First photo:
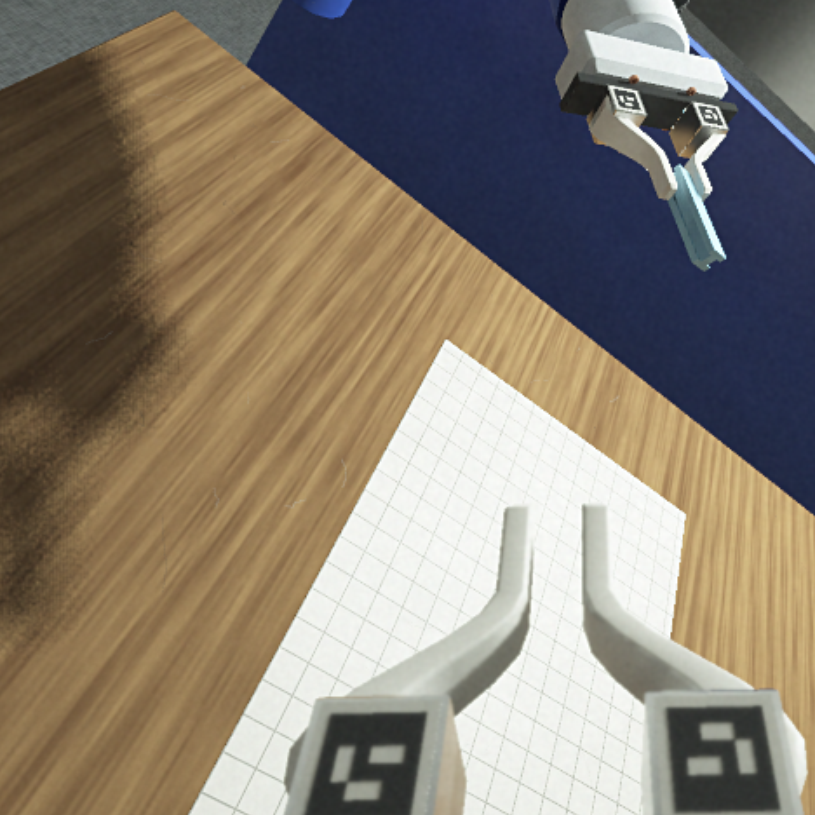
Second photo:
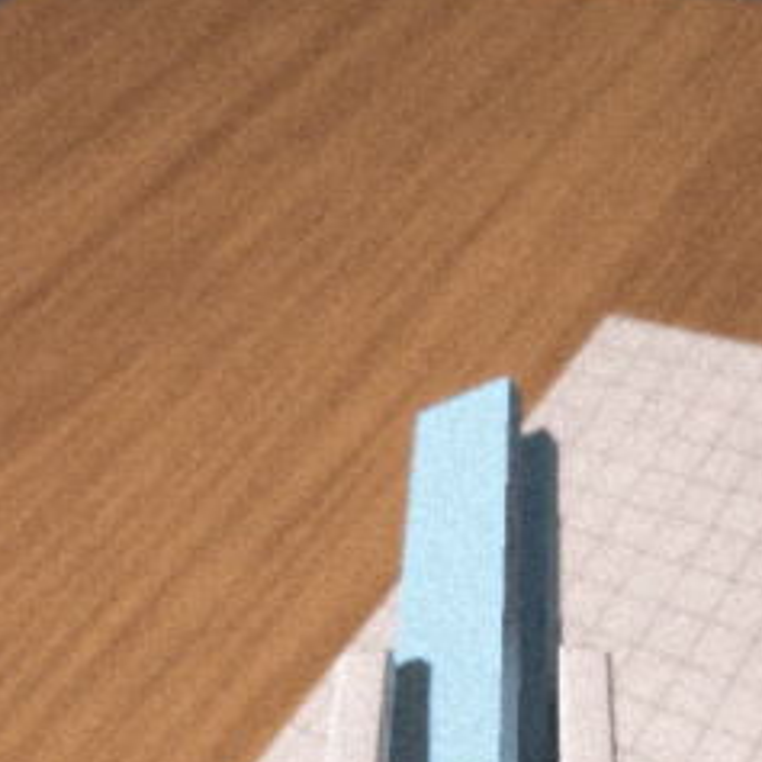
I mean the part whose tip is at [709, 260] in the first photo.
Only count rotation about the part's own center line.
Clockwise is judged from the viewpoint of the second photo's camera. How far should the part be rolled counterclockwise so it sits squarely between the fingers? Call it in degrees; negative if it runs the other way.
-29
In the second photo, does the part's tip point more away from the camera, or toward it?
away
